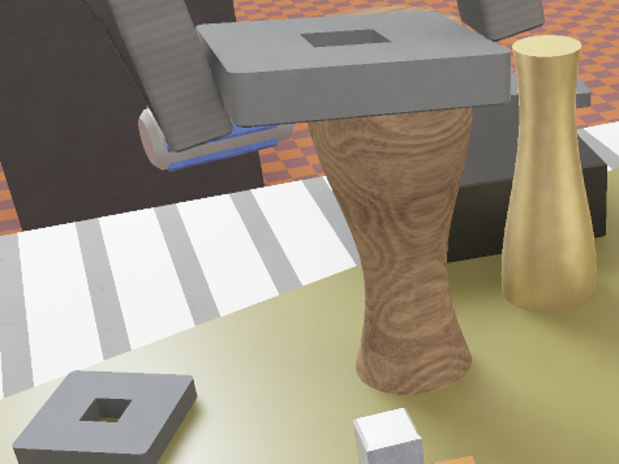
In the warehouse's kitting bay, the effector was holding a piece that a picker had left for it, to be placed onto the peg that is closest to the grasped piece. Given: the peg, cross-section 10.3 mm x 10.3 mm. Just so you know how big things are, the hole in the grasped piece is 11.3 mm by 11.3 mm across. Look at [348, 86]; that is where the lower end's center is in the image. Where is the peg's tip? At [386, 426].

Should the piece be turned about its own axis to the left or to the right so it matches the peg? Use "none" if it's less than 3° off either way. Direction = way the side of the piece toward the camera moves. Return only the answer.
none

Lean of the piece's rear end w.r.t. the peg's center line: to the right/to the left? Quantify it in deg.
Right, 3°

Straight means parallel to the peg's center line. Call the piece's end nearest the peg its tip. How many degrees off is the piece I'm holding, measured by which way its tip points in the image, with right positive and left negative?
-3°

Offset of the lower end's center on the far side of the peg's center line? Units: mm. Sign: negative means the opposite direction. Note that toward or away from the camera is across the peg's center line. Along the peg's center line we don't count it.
+0.2

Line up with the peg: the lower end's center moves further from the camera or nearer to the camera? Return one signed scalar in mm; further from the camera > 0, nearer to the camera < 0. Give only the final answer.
-0.2

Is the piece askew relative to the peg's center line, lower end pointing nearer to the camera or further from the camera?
Nearer

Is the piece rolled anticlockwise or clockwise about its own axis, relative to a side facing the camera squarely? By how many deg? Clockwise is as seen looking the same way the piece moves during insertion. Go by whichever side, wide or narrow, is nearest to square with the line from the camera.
Anticlockwise, 12°
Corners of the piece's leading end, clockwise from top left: [200, 70], [434, 53], [514, 104], [236, 129]
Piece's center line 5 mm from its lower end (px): [345, 52]
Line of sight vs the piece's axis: 78°
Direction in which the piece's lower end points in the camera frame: [0.00, 0.87, 0.49]
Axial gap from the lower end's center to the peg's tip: 63.3 mm
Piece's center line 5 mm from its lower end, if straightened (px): [344, 53]
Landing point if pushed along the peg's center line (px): [387, 425]
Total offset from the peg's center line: 0.3 mm
